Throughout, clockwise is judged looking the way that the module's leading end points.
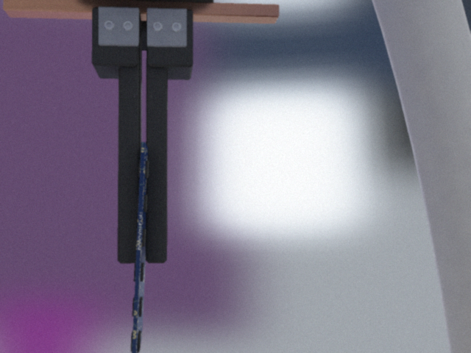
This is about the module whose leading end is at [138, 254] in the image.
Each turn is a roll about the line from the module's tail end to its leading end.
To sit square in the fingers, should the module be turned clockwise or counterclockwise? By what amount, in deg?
2.3° clockwise
